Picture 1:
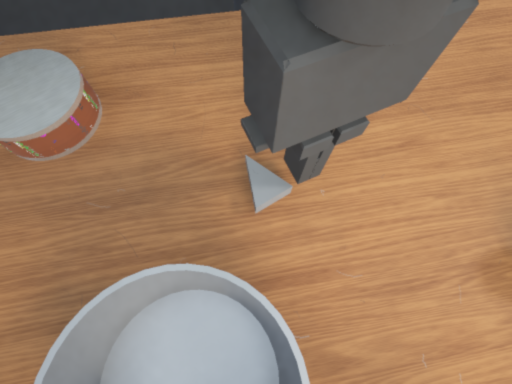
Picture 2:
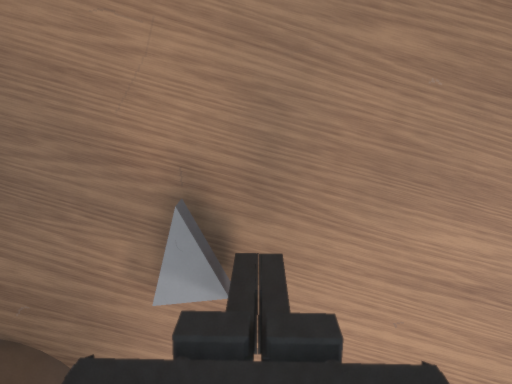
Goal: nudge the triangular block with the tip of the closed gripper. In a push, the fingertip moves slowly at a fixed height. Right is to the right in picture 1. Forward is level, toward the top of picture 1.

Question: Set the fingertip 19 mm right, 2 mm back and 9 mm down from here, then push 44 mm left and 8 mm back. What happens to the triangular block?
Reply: It slides, and turns clockwise by about 30° (seen from above).
